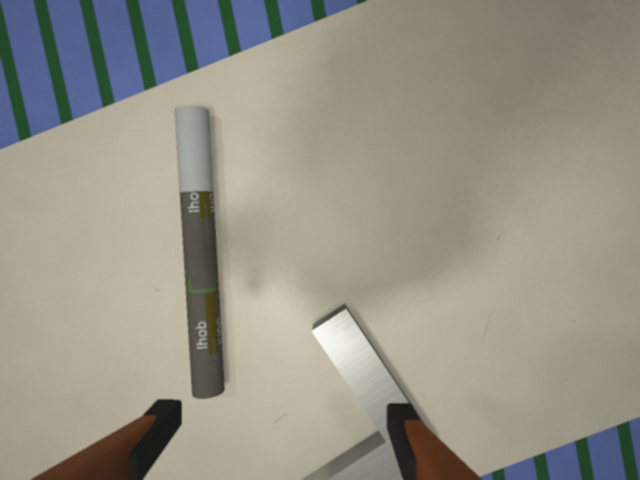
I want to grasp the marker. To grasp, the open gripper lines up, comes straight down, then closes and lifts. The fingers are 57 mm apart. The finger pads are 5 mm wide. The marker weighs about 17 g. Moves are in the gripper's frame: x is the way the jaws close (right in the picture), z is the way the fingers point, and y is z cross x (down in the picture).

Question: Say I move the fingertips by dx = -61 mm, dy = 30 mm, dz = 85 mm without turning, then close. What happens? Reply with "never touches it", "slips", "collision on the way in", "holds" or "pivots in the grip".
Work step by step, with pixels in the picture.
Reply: Open fingertips: (125, 384) and (237, 386)
Their height above the table: 6 mm
Way in: clear.
The fingers overlap it by 10 mm from their tips.
Width at the pads: 15 mm
Once gripped, the pads press on it head-on.
Weight: about 17 g
Center of mass: (200, 252), 69 mm horizontally from the middle of where it's gripped
The pads can hold that.
Answer: holds

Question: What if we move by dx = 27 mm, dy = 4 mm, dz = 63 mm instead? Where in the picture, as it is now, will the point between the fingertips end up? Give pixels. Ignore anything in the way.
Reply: (358, 354)

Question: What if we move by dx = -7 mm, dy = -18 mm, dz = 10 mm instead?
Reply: (265, 337)

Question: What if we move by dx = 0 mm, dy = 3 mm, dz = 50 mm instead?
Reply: (296, 359)

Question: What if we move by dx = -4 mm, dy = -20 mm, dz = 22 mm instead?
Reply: (278, 322)
